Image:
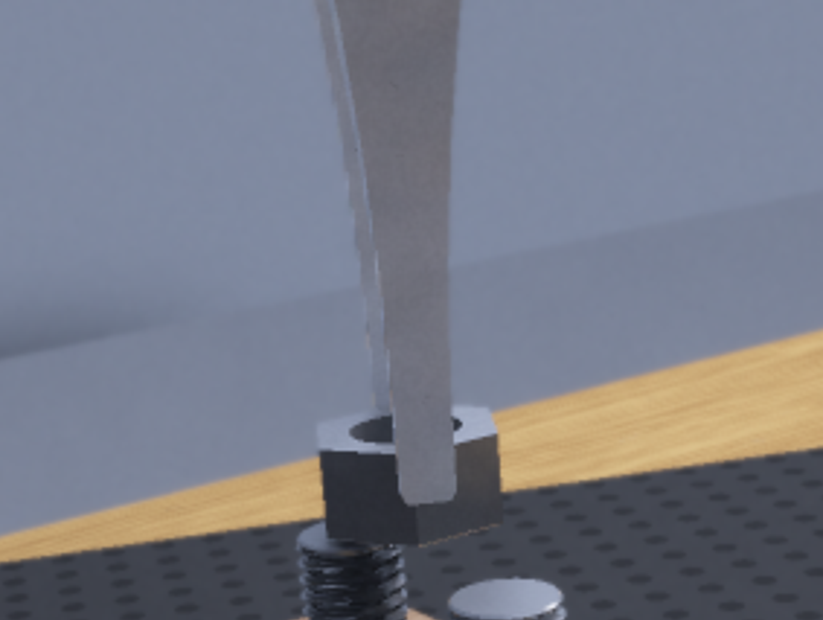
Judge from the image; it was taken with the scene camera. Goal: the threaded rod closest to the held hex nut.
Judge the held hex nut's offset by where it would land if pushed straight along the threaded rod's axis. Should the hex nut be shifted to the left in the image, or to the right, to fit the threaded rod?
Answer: It should be shifted to the left.
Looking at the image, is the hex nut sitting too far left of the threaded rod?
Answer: No
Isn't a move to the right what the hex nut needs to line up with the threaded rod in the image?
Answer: No
